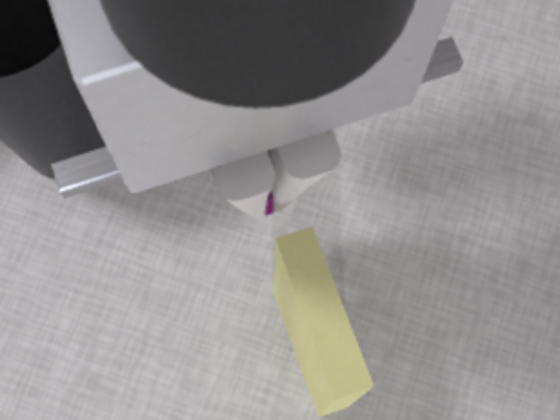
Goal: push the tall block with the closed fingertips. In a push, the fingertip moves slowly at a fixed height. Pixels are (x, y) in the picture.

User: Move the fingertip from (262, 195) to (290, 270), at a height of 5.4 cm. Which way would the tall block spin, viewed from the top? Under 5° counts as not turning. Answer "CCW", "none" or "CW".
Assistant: none
